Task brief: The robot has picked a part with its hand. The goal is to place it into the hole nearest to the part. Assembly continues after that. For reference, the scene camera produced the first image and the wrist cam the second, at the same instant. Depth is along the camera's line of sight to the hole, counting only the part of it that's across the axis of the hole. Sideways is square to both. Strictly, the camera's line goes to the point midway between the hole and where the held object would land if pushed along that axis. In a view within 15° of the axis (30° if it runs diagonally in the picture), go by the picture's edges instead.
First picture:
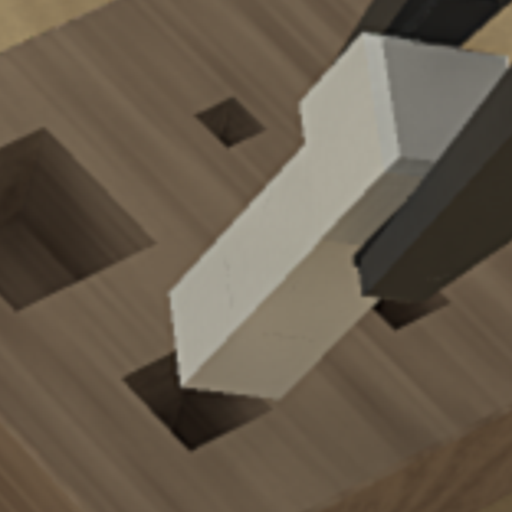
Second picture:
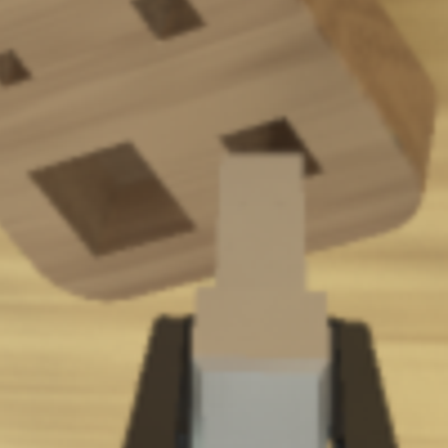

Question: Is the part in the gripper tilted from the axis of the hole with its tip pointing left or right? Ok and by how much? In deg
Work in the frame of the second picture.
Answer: Left, 8°
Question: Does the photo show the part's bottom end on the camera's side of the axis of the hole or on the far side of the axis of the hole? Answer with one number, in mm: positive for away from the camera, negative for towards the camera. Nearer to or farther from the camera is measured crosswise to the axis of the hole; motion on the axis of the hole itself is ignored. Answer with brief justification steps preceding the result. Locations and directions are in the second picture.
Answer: The second picture: tip at (261, 187), hole at (271, 154)
The first picture: tip at (222, 348), hole at (197, 393)
Let g be the gap along the axis, d the offset away from the second picture's camera, and s the offset to the right in the second picture
s ≈ -0.2 mm
In the second picture it looks 3.9 mm out along the axis: 0.71 g + 0.7 d = 3.9
In the first picture it looks 0.8 mm across the axis (right is positive): -0.97 d + 0.23 s = 0.8
Solving: g = 6.4 mm, d = -0.9 mm
Final answer: -0.9
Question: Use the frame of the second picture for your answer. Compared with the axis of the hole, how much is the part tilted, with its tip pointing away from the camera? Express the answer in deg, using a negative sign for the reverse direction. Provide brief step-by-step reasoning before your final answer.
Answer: If it were straight, the part would be seen about 47° from end-on
It's seen about 33° from end-on
Its tail end leans 47 - 33 = 14° towards the camera, so its tip points away from the camera
Final answer: 14
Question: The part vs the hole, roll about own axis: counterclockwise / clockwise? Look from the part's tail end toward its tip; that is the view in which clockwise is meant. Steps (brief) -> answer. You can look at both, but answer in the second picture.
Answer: Across its tip, its midline runs from (221, 186) to (301, 188)
Matched to the hole, that would run from (226, 203) to (296, 170)
So it's rolled about 30° clockwise
Final answer: Clockwise
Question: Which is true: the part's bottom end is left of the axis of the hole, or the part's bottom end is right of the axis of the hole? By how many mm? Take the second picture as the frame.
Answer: Left, 0.2 mm
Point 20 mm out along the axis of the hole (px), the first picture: (247, 245)
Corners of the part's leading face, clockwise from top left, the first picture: (167, 294), (264, 308), (277, 401), (179, 388)
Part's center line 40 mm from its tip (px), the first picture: (449, 110)
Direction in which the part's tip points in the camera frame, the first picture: [-0.30, 0.45, 0.84]
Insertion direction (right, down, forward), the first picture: [-0.07, 0.61, 0.79]
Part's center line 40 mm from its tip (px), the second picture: (260, 415)
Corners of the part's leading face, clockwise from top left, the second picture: (221, 152), (302, 153), (301, 221), (221, 220)
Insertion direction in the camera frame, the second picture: [0.25, -0.58, 0.77]
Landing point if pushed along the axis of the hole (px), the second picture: (270, 149)
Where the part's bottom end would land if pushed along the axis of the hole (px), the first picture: (206, 393)
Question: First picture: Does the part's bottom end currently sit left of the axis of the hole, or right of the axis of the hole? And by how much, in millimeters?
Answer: Right, 0.8 mm
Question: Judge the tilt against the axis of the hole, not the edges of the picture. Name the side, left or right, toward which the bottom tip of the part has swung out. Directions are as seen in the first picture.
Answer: left
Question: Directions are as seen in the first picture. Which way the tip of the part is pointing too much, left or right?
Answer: It points too much to the left.
